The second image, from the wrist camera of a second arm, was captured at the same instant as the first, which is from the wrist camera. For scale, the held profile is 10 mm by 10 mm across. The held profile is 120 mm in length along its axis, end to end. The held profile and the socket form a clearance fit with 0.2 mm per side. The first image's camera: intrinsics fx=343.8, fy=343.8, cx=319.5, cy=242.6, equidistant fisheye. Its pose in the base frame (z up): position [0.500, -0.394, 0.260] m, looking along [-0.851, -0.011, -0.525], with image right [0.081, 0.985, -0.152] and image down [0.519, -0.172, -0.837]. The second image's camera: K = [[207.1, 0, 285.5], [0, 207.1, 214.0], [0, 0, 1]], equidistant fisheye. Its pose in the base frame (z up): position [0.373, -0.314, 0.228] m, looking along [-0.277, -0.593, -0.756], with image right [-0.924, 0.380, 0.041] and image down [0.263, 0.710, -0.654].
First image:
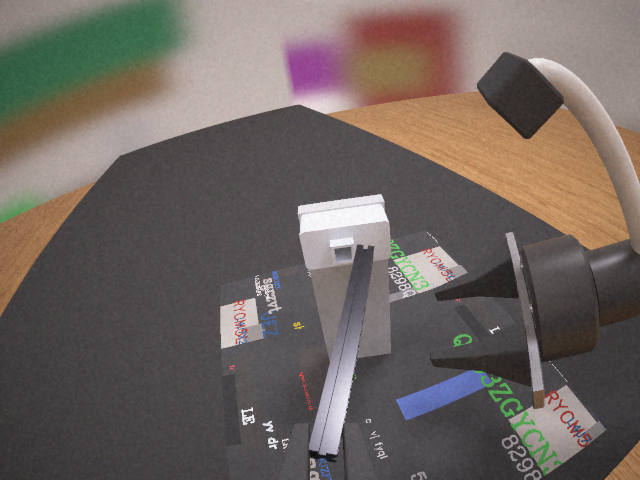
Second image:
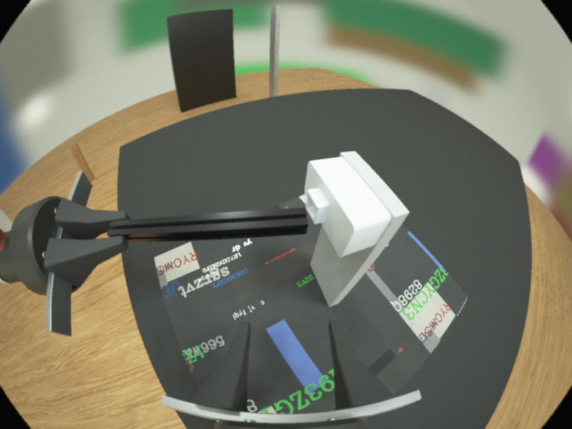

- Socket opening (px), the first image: (343, 254)
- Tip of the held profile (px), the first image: (365, 252)
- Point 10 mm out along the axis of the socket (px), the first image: (344, 264)
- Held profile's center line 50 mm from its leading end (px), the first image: (353, 315)
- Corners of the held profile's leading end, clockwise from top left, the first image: (357, 244), (374, 246), (373, 259), (356, 257)
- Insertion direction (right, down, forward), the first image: [-0.02, -0.53, 0.85]
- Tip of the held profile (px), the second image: (306, 220)
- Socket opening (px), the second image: (311, 207)
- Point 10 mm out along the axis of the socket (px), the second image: (295, 211)
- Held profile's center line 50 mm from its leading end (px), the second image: (210, 226)
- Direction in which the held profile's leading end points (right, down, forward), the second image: [1.00, -0.06, 0.05]
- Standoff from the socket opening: 9 mm
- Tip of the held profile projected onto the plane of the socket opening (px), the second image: (322, 216)
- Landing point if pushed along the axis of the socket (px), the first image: (363, 243)

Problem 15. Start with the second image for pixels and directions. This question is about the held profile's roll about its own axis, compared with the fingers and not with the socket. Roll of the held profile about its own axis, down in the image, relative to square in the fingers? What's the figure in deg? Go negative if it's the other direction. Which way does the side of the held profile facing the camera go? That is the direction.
-0.4

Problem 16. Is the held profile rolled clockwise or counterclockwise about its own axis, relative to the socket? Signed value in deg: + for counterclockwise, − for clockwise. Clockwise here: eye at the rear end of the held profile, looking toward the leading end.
-7.4

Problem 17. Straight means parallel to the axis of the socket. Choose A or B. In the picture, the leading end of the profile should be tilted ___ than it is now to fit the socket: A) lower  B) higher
B

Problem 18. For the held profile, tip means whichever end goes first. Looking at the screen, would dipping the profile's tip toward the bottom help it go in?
No

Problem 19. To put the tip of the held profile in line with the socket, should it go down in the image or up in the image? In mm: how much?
Up, 7 mm

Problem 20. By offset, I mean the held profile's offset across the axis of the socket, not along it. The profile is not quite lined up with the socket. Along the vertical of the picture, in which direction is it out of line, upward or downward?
Downward

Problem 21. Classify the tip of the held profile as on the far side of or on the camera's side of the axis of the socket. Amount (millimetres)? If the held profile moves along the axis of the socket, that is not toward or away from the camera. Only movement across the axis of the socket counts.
Camera's side, 13 mm

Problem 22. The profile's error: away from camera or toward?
Toward the camera.

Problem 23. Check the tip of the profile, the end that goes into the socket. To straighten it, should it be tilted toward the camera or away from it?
Away from it

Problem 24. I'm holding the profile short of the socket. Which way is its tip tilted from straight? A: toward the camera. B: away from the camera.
A
